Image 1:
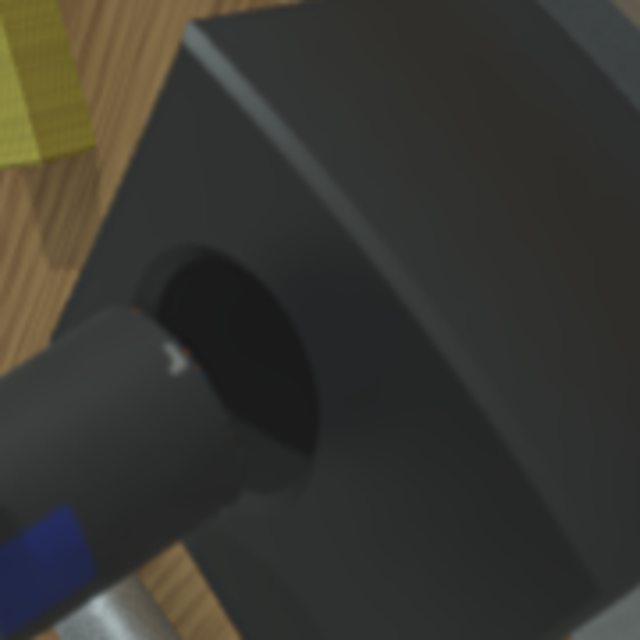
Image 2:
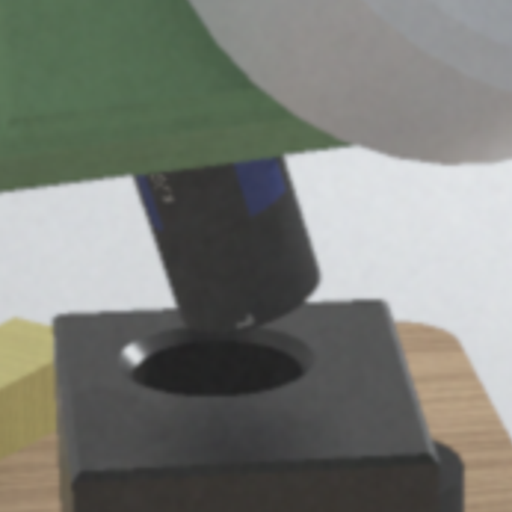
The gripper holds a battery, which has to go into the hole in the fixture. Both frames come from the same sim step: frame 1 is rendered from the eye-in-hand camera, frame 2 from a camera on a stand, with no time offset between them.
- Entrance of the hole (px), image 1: (219, 383)
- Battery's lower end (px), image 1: (171, 406)
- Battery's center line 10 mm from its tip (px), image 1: (72, 471)
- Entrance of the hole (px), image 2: (216, 359)
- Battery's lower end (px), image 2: (250, 296)
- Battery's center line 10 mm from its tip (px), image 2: (228, 226)
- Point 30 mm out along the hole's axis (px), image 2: (210, 130)
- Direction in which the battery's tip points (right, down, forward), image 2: [0.24, 0.82, 0.51]
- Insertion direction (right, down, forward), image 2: [-0.01, 0.91, 0.42]
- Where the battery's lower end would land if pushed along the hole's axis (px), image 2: (252, 364)
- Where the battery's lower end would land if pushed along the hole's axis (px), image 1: (252, 373)
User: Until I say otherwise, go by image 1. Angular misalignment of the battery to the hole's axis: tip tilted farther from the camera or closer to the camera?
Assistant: Closer
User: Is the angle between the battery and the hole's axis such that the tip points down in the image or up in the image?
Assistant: Up
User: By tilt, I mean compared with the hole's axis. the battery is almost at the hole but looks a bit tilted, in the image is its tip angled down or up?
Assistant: its tip is angled up.
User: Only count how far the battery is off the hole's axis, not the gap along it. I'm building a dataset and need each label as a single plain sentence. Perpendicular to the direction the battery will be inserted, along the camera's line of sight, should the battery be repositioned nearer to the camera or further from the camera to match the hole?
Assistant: It should be repositioned further from the camera.
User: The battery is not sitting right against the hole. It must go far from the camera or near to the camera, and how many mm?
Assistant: Far from the camera, by 5 mm.
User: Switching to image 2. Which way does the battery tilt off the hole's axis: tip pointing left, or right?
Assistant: Right
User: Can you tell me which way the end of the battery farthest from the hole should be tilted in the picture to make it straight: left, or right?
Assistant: Right
